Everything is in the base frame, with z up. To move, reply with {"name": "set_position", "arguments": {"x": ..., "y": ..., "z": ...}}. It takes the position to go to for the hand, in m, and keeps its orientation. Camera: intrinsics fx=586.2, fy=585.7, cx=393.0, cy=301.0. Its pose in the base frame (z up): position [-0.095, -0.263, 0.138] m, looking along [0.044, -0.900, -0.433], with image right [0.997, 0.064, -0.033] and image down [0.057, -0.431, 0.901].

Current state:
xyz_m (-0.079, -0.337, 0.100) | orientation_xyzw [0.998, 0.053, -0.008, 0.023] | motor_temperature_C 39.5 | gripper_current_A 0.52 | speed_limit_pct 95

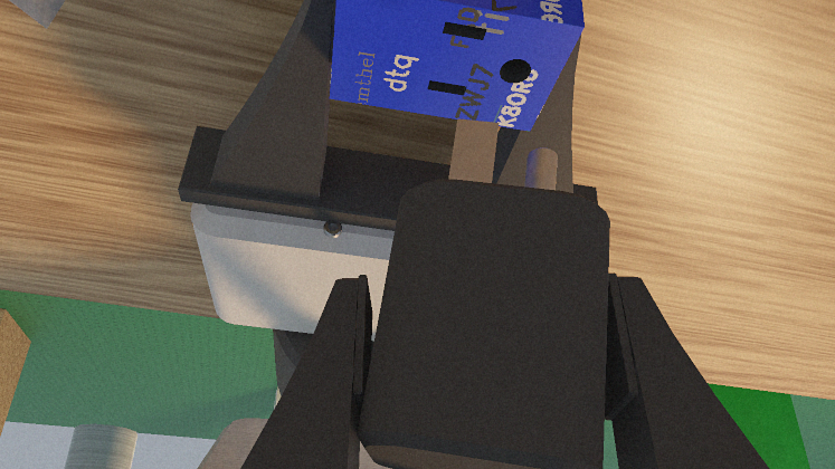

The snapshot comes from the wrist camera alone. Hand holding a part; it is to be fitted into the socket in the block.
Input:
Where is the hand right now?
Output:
(-0.079, -0.337, 0.100)
